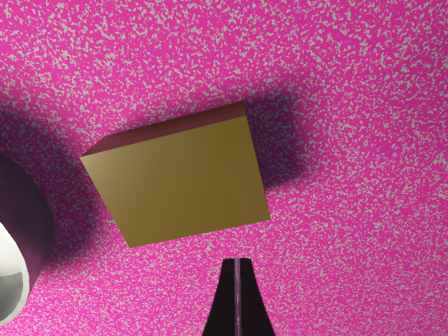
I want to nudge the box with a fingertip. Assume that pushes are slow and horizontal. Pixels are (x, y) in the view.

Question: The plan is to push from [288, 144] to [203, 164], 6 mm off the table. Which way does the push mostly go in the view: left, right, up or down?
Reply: left

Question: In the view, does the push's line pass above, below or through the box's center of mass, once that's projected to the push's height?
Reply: Through it

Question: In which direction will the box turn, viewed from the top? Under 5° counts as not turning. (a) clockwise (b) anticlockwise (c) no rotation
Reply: c
